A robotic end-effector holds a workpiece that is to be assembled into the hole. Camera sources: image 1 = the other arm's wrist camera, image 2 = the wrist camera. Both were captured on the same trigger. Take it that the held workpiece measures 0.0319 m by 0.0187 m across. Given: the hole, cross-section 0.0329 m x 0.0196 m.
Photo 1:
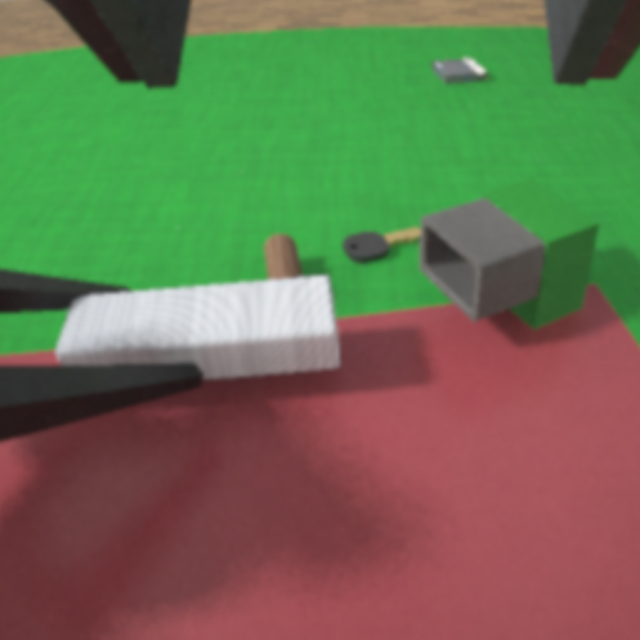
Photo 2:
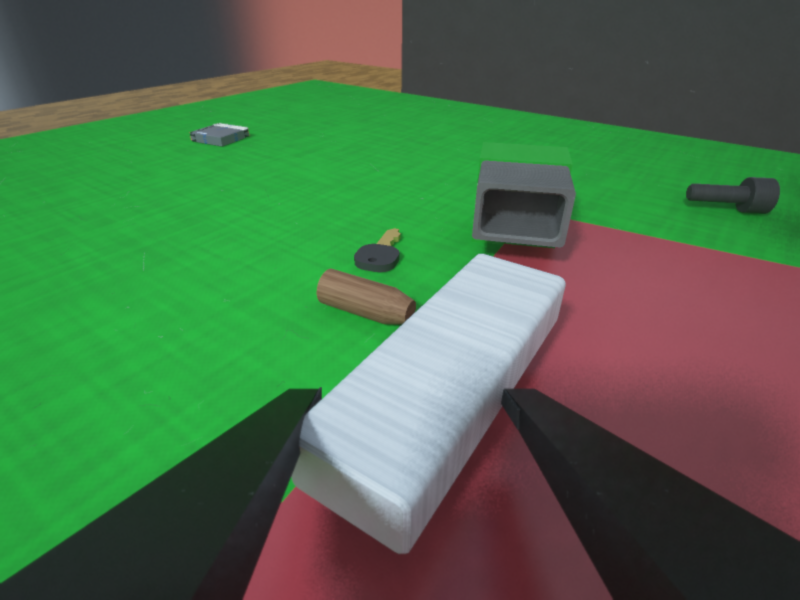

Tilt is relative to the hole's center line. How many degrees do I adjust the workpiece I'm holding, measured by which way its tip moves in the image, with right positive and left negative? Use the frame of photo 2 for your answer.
-21°

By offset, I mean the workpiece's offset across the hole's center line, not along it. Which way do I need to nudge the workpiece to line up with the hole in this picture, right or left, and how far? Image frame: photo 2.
Right, 2.1 mm

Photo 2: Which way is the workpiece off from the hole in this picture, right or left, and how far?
Left, 2.1 mm

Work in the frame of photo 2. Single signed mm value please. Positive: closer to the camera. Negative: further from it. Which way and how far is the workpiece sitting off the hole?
-6.4
